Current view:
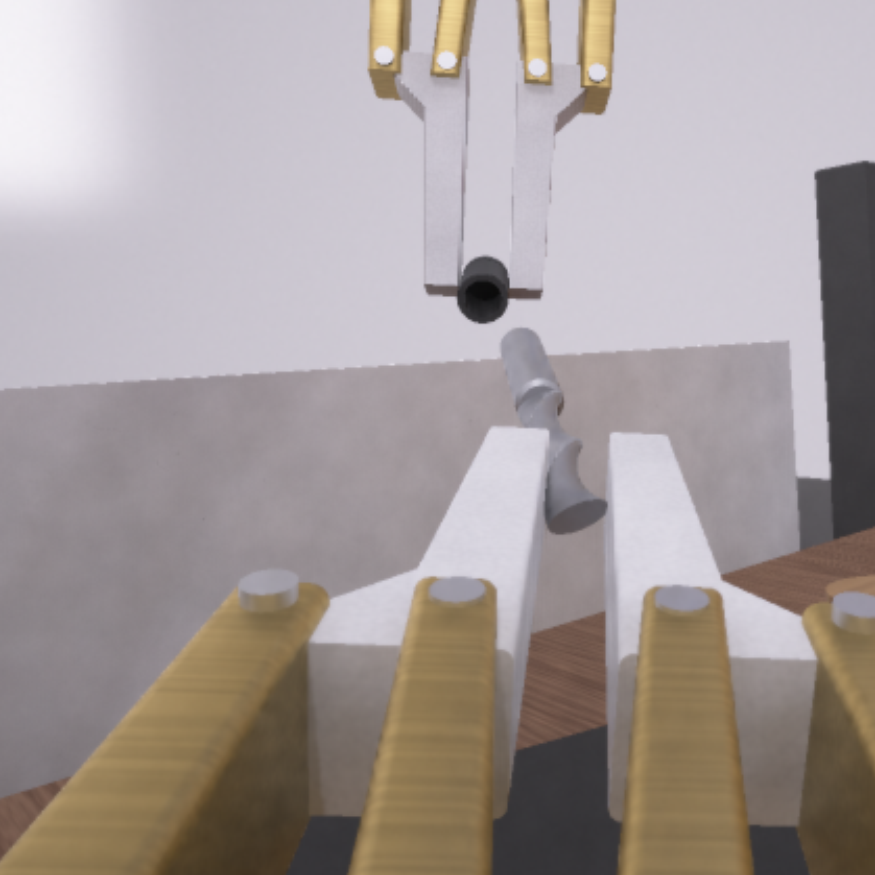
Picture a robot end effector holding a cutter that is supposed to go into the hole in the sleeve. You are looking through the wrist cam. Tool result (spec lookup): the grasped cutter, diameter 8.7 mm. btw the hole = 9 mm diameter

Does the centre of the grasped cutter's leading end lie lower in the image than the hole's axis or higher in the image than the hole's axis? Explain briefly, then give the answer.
Leading end at (520, 346), hole at (482, 298)
Gap along the axis ≈ 29.3 mm
Pushed straight in, it lands at (519, 315)
Its miss has a component of 17.5 px down in the image
Scale that way ≈ 4.1 px/mm
Offset = 17.5 / 4.1 = 4.3 mm
Answer: lower
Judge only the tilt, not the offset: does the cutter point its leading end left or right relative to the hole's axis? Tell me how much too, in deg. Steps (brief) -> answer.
Leading end at (520, 346)
50 mm back along its center line: (550, 434)
If it were straight, that would be at (523, 424)
The difference has a component of 27.1 px right
At about 6.29 px/mm, that's 27.1 / 6.29 = 4.3 mm
Its back end leans asin(4.3 / 50) = 5° that way, so its leading end points left
Answer: left, 5°
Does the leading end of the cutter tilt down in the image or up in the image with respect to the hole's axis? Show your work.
Leading end at (520, 346)
50 mm back along its center line: (550, 434)
If it were straight, that would be at (523, 424)
The difference has a component of 11.9 px down in the image
At about 5.91 px/mm, that's 11.9 / 5.91 = 2.0 mm
Its back end leans asin(2.0 / 50) = 2° that way, so its leading end points up in the image
Answer: up
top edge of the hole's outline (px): (482, 280)
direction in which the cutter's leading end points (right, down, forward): [-0.22, -0.28, 0.93]
